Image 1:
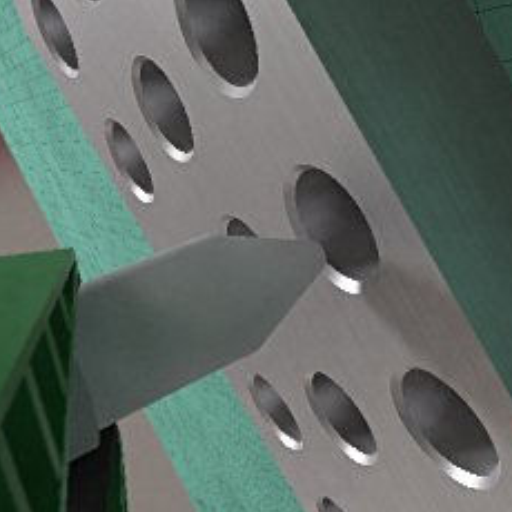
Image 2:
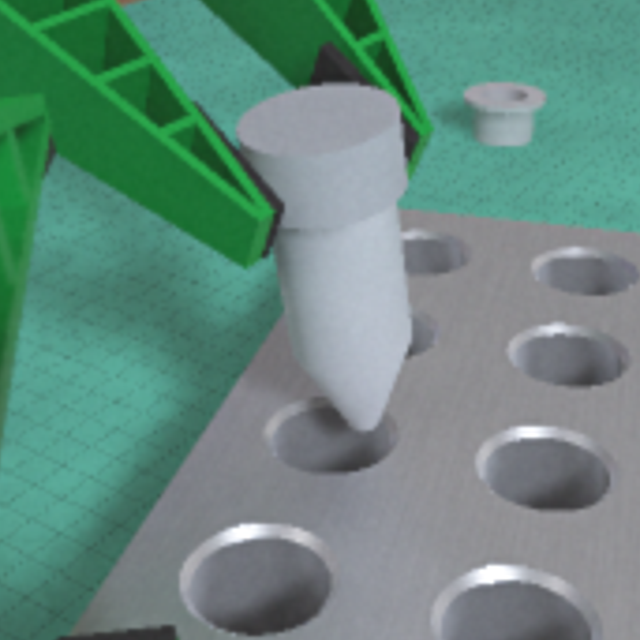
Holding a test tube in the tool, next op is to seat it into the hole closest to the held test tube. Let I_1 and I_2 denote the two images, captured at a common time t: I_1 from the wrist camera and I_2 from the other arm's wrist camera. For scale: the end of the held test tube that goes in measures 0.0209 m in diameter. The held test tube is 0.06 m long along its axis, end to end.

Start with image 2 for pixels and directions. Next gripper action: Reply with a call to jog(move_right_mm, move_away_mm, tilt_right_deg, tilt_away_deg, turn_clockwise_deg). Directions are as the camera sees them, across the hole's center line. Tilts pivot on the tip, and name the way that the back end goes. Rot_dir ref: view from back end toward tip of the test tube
jog(-6.0, -1.3, 7, 5, 0)
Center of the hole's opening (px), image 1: (328, 230)
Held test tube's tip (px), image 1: (316, 254)
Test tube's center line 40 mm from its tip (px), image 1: (108, 346)
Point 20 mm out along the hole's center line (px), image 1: (232, 288)
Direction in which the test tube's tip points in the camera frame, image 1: [0.82, -0.35, 0.45]
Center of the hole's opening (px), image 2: (331, 433)
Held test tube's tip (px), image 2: (364, 421)
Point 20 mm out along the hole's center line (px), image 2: (329, 336)
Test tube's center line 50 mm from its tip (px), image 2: (326, 176)
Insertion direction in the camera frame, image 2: [0.01, 0.89, 0.46]
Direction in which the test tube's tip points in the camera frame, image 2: [0.13, 0.83, 0.54]
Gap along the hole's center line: 1 mm
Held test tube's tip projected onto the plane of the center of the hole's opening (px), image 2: (364, 428)
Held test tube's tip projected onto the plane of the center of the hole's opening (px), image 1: (323, 250)

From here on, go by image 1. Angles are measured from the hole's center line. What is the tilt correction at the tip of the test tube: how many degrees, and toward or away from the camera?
5.8° toward the camera

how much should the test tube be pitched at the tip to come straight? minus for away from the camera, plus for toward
+5.8°
